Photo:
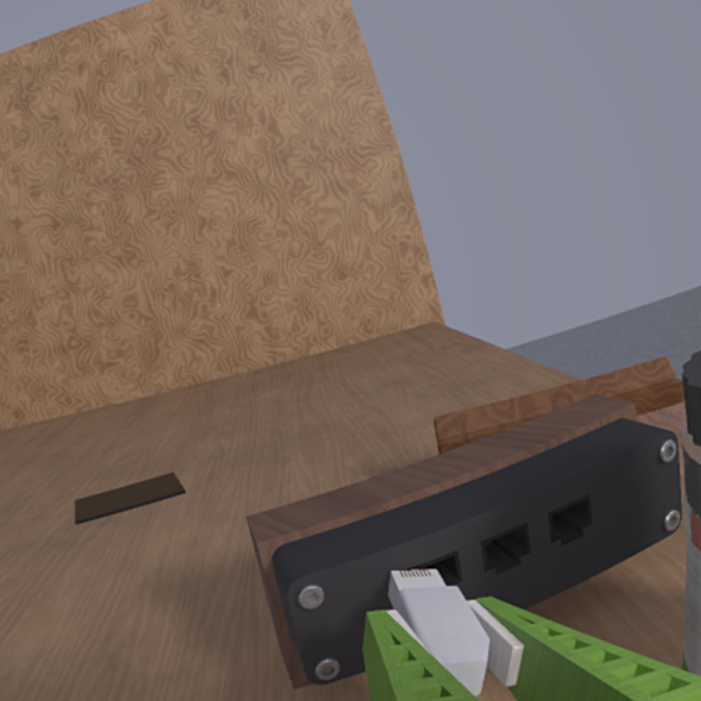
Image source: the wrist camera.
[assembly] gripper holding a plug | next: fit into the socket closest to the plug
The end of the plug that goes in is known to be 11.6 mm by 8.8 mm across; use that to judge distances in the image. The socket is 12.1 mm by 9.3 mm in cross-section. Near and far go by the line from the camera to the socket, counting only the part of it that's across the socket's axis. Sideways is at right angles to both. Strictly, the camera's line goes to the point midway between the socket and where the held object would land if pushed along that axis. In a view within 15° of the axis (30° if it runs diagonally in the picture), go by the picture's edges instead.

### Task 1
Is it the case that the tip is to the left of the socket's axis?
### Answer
Yes

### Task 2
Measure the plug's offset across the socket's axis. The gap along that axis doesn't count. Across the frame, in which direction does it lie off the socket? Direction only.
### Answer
left

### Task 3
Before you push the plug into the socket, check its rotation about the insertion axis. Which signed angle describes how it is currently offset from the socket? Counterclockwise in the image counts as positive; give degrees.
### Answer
-15°

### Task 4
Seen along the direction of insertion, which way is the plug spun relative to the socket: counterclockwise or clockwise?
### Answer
It's spun clockwise.

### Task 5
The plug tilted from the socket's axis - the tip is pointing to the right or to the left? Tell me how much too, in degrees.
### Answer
7 deg right

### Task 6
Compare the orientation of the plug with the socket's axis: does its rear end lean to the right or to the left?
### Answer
Left
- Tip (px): (412, 581)
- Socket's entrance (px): (435, 575)
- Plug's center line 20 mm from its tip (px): (430, 619)
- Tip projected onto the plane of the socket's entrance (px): (410, 580)
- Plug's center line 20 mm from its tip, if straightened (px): (442, 616)
